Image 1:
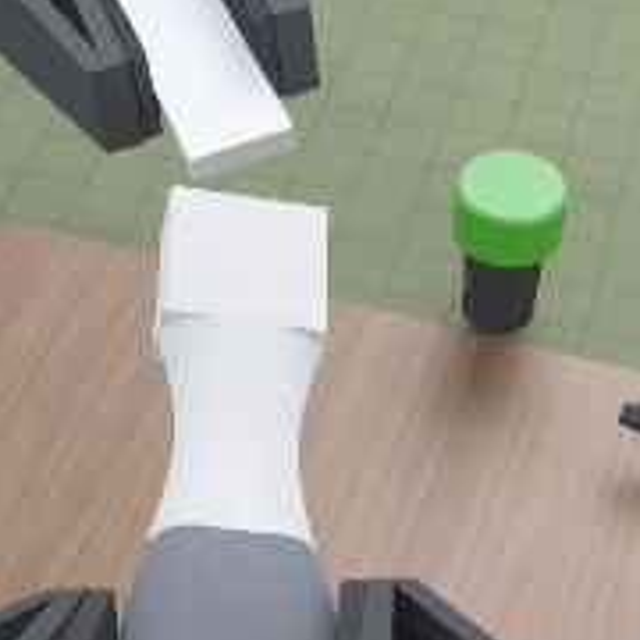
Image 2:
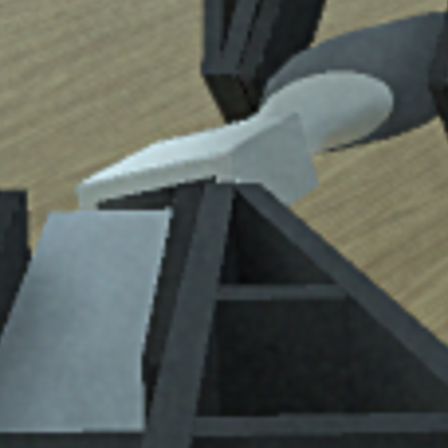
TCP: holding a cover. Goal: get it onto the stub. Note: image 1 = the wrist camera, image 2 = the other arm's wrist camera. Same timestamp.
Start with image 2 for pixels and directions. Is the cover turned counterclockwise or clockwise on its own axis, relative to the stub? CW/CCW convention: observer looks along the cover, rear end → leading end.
Clockwise

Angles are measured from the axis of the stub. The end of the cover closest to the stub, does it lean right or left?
It leans left.

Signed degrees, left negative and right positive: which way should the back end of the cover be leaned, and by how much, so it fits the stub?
-21°

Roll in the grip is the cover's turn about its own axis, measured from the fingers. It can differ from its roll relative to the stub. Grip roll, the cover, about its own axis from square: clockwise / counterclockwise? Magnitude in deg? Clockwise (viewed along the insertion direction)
Clockwise, 15°

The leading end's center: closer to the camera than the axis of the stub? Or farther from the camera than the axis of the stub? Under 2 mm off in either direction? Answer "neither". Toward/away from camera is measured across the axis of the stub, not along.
neither

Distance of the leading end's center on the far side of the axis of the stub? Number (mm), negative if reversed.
0

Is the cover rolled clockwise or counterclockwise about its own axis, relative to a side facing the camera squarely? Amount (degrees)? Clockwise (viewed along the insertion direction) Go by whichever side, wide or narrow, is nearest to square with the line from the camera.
Counterclockwise, 17°
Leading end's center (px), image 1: (244, 220)
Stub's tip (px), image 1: (243, 153)
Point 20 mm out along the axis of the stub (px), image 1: (319, 295)
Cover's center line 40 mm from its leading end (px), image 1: (230, 593)
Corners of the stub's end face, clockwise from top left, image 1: (190, 159), (293, 126), (296, 148), (194, 180)
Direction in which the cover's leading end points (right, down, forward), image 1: [-0.03, -0.81, 0.58]
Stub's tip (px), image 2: (118, 227)
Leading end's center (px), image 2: (160, 209)
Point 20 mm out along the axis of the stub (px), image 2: (138, 153)
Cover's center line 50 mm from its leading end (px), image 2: (372, 82)
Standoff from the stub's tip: 7 mm
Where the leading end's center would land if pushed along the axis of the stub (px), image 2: (153, 239)
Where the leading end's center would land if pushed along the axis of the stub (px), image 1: (218, 170)

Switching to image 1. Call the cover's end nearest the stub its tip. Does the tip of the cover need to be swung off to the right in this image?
No.

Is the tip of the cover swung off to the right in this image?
Yes.
